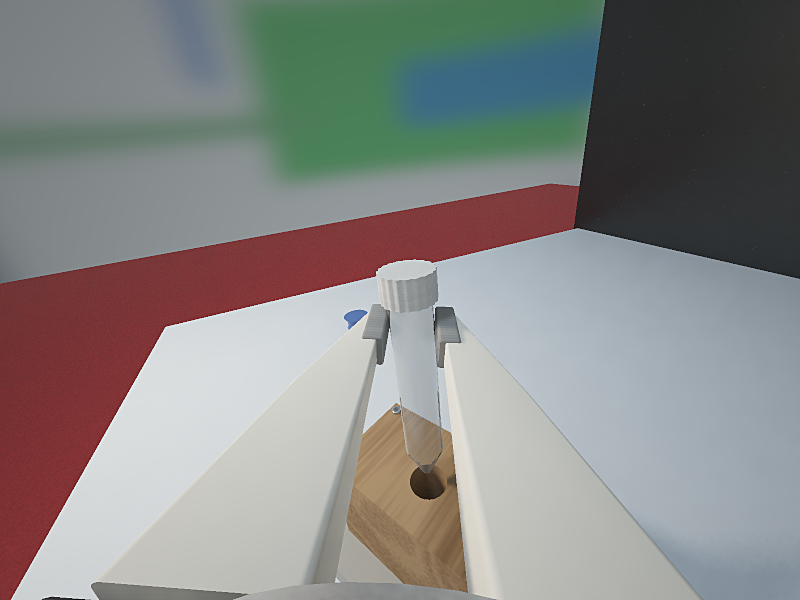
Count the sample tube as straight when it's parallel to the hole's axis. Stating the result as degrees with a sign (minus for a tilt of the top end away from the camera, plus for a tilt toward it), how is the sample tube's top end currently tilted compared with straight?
-2°
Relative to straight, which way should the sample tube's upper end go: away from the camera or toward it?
Its upper end should go toward the camera.
